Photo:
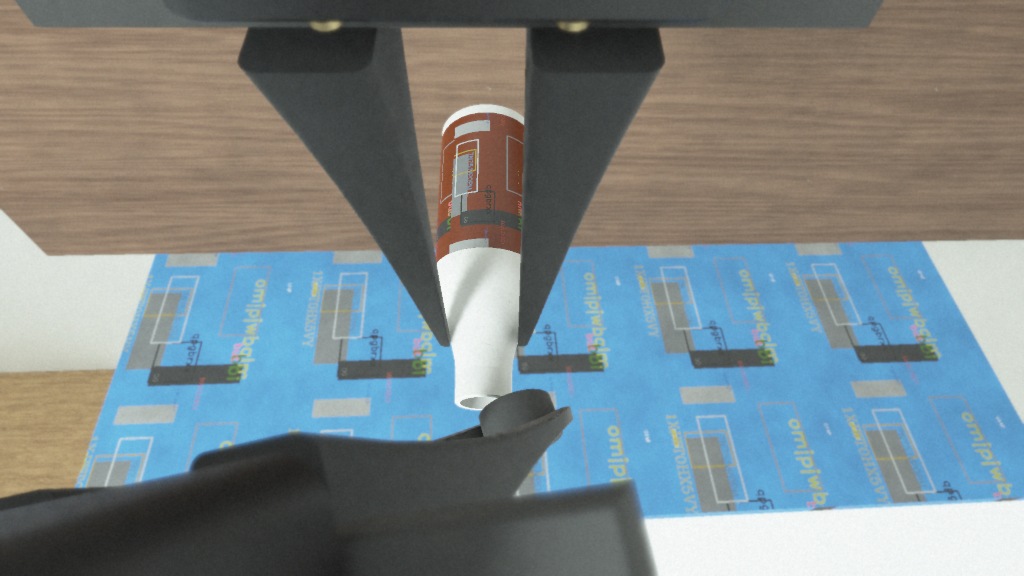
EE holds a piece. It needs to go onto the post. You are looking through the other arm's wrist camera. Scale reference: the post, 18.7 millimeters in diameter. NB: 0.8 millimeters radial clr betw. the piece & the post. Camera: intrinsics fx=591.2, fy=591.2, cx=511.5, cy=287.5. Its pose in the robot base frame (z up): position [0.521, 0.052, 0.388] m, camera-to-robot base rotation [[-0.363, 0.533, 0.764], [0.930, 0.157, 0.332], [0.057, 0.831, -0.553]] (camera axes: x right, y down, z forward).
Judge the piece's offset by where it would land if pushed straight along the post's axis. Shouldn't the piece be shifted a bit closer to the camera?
No

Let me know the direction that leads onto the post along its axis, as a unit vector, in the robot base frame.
[-0.14, 0.00, -0.99]

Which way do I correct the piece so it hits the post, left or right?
left

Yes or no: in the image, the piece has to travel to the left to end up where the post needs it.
Yes

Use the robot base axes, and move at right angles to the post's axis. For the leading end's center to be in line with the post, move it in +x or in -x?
+x

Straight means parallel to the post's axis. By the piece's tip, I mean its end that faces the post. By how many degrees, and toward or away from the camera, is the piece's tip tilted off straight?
9 degrees, away from the camera.

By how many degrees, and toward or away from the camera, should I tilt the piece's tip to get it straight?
9 degrees, toward the camera.

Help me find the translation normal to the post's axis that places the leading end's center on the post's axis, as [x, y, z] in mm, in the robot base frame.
[13.3, -5.5, -1.9]

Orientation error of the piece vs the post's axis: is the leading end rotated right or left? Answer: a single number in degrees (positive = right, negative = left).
-16

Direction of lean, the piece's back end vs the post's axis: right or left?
right

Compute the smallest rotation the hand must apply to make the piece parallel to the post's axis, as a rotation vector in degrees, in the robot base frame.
[12, 14, -2]

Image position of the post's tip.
[483, 403]

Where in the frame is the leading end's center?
[514, 406]

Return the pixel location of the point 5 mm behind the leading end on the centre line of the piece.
[519, 421]

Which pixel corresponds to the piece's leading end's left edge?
[478, 416]

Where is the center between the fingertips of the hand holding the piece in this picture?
[527, 420]

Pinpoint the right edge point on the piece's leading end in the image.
[549, 397]

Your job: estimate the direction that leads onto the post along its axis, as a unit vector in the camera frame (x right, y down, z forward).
[-0.01, -0.90, 0.44]

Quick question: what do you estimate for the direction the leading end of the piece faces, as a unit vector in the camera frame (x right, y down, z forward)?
[-0.29, -0.79, 0.54]

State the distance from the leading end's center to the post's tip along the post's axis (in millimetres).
4.0 mm

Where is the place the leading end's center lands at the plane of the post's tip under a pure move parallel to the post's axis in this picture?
[514, 394]

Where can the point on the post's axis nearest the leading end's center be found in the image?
[483, 415]
